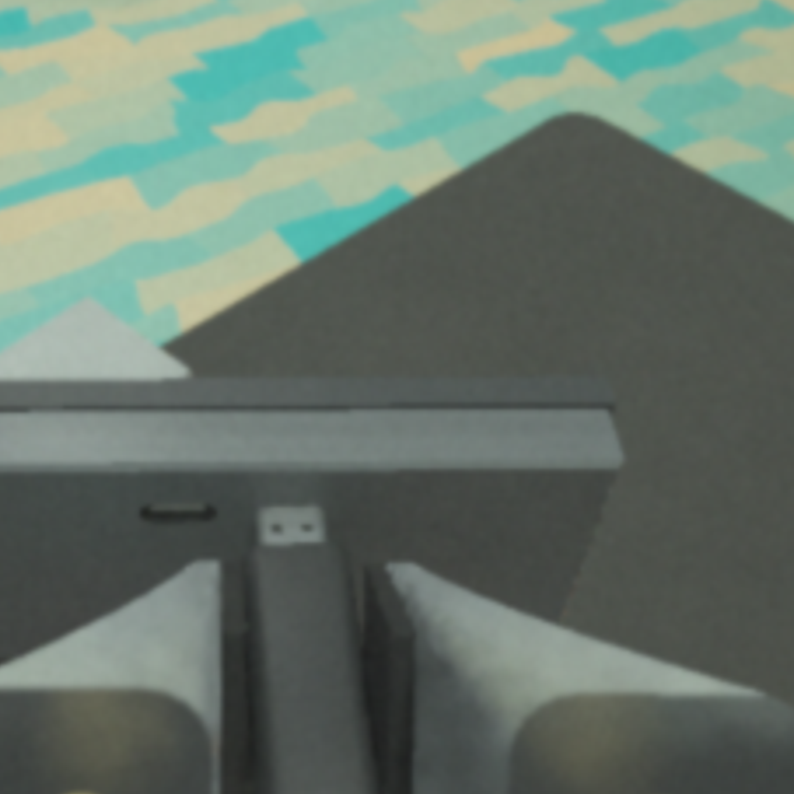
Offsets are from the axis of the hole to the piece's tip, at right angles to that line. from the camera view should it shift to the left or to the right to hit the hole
to the left
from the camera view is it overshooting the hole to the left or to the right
to the right
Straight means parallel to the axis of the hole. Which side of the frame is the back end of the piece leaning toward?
Right
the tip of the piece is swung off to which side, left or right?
left
